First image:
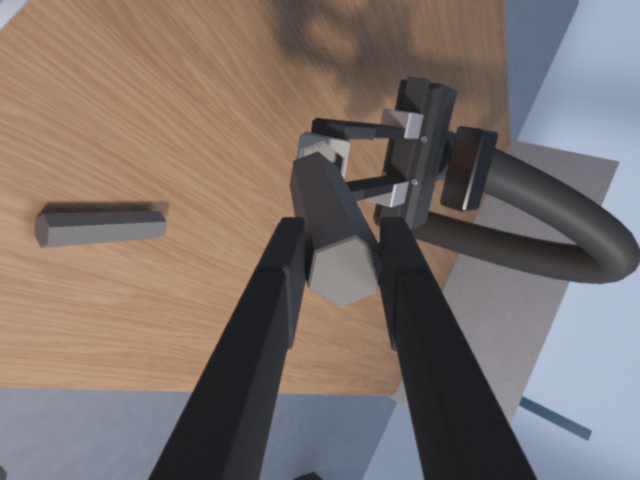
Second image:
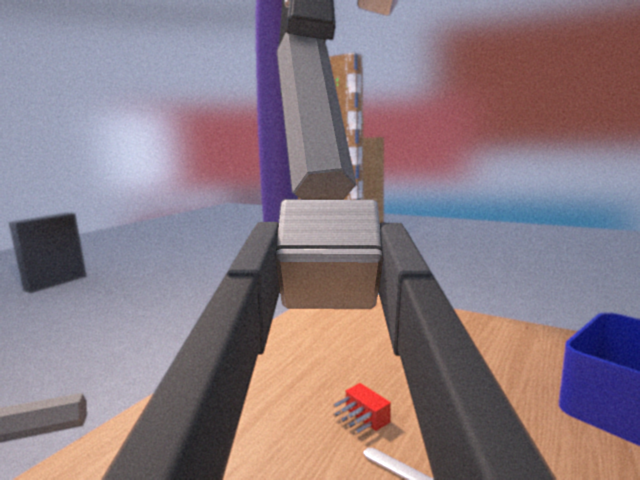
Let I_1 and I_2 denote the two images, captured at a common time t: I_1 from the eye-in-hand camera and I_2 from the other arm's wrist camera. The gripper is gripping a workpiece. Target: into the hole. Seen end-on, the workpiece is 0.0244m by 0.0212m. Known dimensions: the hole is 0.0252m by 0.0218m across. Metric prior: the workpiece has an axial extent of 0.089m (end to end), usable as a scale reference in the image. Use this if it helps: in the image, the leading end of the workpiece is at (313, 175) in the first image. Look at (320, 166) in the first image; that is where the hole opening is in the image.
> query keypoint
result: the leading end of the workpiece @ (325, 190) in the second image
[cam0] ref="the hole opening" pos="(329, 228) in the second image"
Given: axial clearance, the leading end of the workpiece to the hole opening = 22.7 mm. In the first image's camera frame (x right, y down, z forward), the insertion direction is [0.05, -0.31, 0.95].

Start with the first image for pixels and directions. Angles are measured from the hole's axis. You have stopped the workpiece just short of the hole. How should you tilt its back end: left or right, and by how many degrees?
Left, 10°
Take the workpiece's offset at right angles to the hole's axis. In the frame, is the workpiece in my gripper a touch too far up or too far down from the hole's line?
down
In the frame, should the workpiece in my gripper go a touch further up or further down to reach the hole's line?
up
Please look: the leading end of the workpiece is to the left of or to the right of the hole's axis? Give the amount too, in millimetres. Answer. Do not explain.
Left, 2.5 mm
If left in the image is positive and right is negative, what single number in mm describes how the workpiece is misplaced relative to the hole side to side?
+2.5 mm
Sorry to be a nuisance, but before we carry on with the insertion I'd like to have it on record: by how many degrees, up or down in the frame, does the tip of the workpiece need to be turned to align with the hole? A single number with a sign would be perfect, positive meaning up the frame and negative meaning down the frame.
-9°
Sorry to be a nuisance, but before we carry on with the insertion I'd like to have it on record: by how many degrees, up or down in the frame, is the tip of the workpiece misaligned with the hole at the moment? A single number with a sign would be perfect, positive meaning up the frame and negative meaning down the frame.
+9°
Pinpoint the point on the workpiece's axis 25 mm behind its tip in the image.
(319, 194)
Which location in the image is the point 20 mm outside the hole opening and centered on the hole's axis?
(318, 172)
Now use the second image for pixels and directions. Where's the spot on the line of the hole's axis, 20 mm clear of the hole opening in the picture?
(329, 189)
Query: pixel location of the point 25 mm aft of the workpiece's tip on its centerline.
(317, 142)
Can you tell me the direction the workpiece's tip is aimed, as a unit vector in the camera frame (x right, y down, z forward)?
[0.12, 0.85, -0.52]
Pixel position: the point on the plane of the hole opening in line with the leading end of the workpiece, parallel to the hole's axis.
(324, 233)
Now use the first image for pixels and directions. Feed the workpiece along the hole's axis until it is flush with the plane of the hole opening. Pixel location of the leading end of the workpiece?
(315, 168)
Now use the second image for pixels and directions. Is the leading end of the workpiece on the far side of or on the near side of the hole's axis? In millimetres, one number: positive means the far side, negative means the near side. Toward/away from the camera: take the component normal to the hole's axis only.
2.3
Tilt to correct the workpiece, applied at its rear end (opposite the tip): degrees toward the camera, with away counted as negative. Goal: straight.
-11°
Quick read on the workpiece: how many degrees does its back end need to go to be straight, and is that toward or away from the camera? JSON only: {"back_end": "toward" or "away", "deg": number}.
{"back_end": "away", "deg": 11}
